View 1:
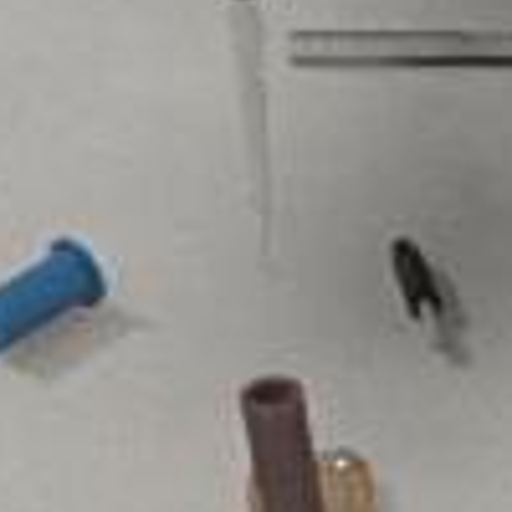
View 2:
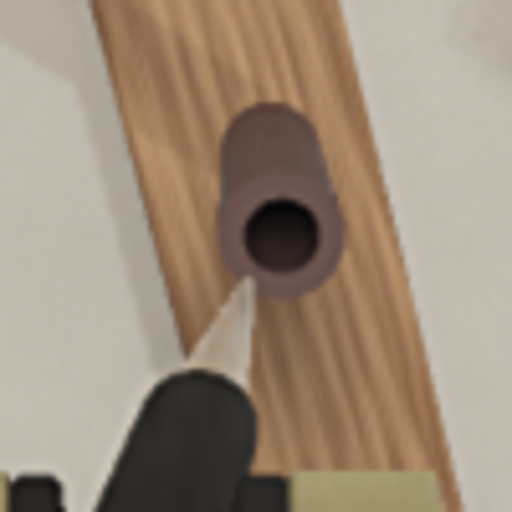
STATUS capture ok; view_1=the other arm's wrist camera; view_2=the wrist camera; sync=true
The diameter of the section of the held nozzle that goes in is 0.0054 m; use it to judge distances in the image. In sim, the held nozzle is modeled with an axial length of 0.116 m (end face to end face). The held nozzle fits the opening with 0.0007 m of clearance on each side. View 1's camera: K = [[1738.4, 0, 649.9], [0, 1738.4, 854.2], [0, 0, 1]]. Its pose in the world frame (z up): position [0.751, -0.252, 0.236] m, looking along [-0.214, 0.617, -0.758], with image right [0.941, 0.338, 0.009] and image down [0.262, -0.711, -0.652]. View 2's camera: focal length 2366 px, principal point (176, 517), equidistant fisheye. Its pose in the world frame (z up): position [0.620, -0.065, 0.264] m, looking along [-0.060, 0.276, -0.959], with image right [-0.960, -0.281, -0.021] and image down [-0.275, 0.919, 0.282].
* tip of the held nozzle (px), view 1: (269, 278)
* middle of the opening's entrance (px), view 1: (271, 393)
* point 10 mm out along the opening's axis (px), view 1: (262, 342)
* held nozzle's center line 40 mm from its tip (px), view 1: (245, 29)
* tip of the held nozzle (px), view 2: (247, 283)
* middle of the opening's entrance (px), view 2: (282, 236)
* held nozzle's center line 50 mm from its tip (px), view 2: (193, 442)
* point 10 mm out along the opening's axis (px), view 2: (284, 256)
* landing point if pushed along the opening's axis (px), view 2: (245, 236)
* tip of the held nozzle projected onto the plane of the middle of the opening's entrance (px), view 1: (289, 394)
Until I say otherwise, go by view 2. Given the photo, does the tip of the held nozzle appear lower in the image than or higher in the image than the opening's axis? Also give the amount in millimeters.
lower, 0.1 mm
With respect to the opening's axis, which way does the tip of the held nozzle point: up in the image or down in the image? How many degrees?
0°
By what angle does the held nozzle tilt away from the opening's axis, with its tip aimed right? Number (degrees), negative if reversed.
4
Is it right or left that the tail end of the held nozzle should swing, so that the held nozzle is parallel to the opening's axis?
right
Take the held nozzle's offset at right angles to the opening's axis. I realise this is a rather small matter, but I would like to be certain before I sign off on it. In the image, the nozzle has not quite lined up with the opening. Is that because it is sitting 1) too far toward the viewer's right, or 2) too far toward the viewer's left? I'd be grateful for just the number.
2
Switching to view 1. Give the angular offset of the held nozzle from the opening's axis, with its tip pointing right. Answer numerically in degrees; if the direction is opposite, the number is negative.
-4
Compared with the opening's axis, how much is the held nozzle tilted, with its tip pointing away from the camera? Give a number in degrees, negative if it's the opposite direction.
1
